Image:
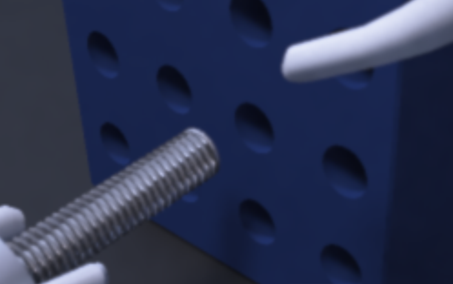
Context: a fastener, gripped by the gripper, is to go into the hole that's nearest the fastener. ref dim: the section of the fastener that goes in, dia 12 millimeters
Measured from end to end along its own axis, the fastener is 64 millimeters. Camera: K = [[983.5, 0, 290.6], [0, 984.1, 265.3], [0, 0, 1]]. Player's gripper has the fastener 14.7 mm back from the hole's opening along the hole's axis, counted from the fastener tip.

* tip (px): [202, 151]
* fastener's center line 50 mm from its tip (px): [19, 270]
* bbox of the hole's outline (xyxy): [234, 102, 274, 153]
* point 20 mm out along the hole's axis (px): [190, 164]
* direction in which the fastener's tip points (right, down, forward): [0.66, -0.52, 0.54]
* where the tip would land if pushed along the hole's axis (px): [248, 125]
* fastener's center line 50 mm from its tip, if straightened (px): [15, 258]
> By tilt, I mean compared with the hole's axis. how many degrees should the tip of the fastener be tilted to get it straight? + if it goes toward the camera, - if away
-2°
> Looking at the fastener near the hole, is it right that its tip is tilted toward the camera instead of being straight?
Yes
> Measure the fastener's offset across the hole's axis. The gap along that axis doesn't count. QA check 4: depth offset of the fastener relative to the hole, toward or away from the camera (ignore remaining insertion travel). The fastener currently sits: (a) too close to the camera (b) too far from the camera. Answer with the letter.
b
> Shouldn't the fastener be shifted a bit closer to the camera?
Yes
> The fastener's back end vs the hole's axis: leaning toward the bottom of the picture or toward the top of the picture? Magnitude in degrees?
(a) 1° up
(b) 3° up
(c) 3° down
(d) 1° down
c
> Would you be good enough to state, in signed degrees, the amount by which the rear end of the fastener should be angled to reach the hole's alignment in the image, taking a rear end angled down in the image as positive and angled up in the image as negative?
-3°
